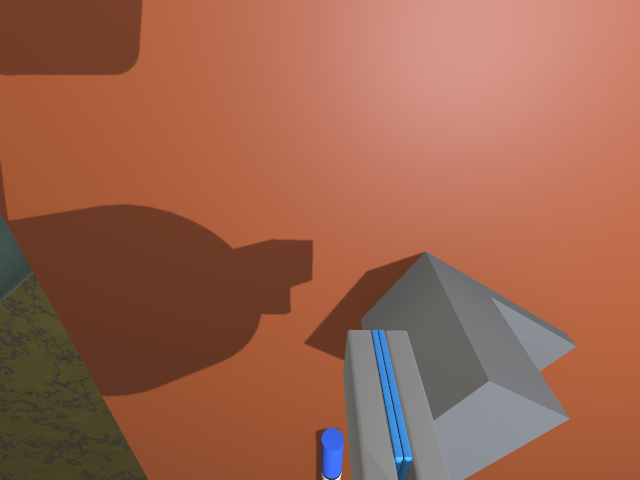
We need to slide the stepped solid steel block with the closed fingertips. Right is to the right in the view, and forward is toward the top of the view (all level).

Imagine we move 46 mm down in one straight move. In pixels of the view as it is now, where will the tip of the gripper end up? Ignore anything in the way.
[358, 268]

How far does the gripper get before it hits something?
All the way
